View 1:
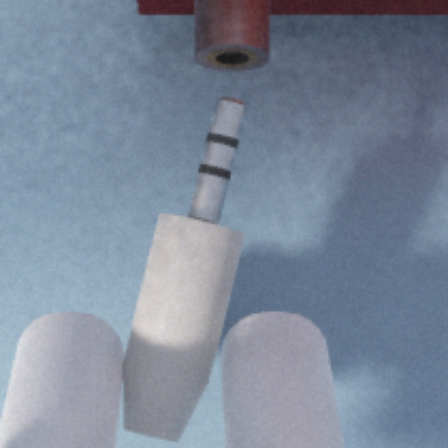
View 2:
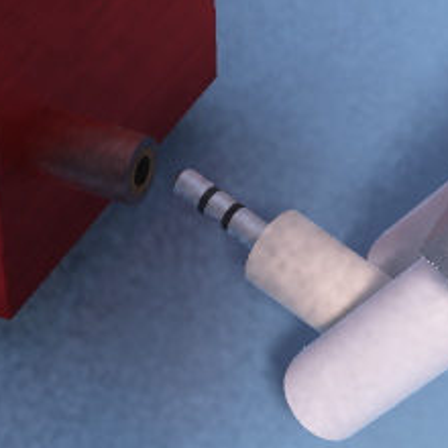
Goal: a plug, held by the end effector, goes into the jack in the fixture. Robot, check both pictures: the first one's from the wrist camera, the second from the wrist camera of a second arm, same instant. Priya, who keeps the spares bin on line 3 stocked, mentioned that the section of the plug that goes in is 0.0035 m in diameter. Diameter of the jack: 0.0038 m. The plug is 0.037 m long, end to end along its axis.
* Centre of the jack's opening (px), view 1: [232, 58]
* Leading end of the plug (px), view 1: [232, 99]
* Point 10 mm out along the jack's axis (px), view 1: [232, 144]
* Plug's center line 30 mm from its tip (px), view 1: [167, 367]
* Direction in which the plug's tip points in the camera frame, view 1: [0.24, -0.97, 0.03]
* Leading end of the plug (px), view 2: [180, 179]
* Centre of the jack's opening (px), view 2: [141, 171]
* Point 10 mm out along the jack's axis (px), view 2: [218, 194]
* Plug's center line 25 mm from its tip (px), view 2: [346, 299]
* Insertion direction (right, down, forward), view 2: [-0.91, -0.32, 0.26]
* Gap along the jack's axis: 5.0 mm
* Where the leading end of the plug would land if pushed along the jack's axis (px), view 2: [141, 167]
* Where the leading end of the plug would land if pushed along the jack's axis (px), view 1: [232, 56]
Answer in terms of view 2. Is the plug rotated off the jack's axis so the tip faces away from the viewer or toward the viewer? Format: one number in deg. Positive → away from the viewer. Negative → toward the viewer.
3
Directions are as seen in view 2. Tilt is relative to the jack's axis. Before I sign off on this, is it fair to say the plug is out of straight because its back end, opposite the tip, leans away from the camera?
No
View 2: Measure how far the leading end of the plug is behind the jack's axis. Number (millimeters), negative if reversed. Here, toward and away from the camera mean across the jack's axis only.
-0.4
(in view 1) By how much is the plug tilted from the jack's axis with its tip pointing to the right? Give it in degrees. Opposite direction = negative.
14
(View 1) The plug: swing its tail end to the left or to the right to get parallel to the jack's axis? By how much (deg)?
Right, 14°
